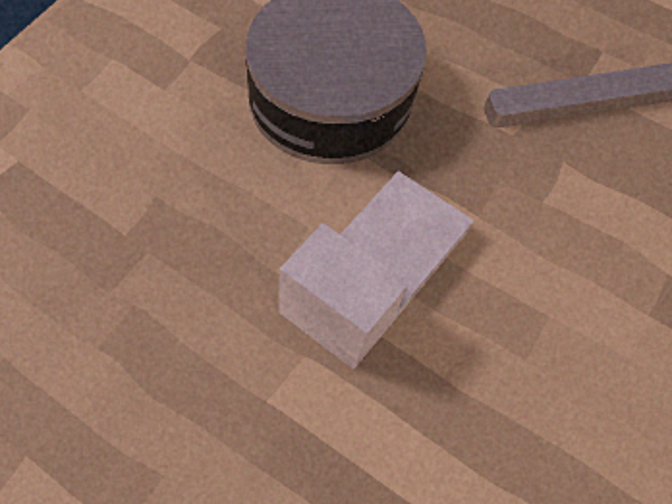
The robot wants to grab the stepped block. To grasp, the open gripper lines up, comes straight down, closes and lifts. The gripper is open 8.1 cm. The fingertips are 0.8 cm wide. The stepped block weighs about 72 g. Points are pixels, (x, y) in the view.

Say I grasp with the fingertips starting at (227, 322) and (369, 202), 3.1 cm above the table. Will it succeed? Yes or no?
Yes
